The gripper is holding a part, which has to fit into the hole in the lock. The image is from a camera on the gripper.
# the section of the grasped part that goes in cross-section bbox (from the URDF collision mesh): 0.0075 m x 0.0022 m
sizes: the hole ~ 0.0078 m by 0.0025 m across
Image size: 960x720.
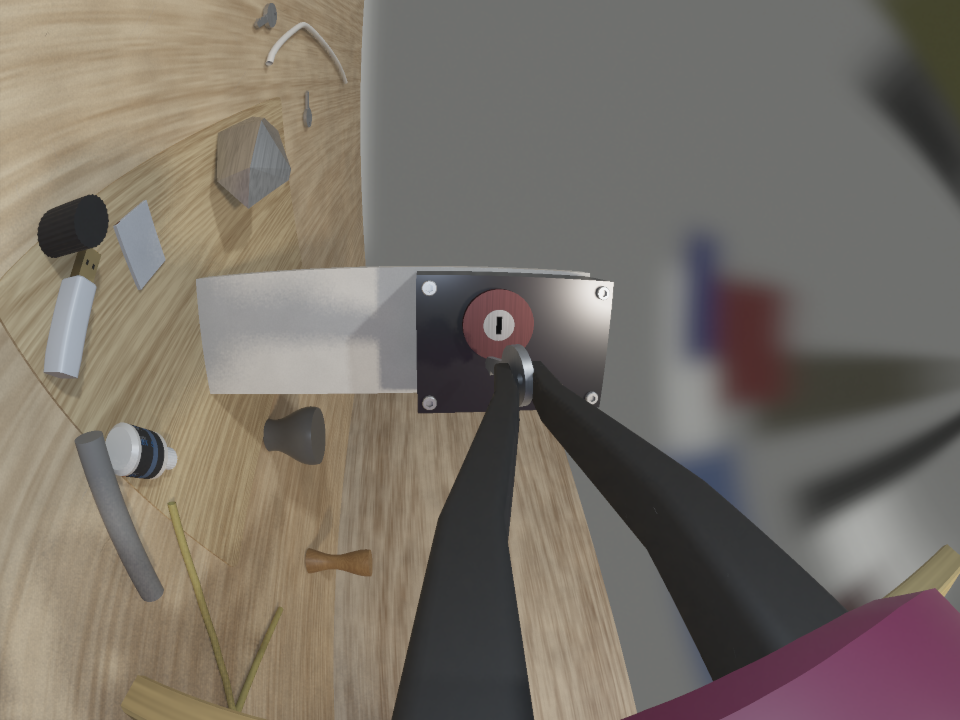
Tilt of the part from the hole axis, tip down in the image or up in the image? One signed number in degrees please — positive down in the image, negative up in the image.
9
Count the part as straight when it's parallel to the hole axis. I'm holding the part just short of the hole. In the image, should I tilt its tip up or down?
Up
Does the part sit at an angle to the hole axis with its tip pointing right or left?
Left
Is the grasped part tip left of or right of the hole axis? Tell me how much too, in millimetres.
Left, 5.9 mm
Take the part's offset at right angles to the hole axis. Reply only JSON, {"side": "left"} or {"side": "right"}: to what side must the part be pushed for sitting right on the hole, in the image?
{"side": "right"}
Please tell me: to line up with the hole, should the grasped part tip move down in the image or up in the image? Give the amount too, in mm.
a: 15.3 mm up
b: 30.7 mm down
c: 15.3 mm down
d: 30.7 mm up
a
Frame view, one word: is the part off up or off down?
down
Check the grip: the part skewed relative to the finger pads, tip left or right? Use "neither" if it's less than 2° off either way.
Left
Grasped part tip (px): [487, 364]
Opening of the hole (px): [499, 325]
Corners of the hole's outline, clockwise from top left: [496, 316], [502, 316], [501, 334], [495, 334]
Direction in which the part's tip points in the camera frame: [-0.31, -0.13, 0.94]
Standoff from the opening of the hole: 6.8 mm
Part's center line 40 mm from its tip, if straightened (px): [508, 400]
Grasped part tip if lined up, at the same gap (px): [502, 328]
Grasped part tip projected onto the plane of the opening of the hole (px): [485, 360]
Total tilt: 13°
